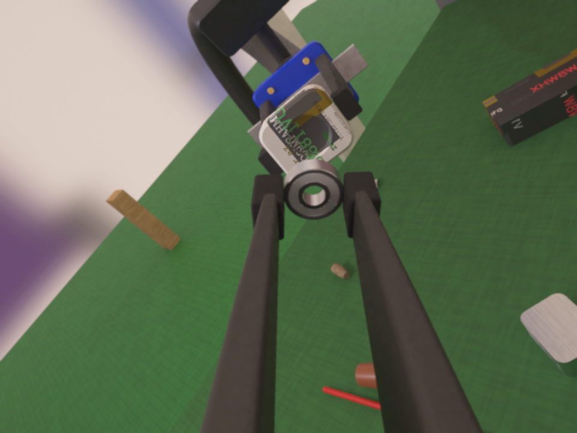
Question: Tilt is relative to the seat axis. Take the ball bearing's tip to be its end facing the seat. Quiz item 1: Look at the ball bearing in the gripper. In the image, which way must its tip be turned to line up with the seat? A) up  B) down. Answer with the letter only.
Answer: B

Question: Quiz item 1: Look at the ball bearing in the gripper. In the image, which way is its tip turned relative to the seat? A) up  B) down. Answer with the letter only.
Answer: A
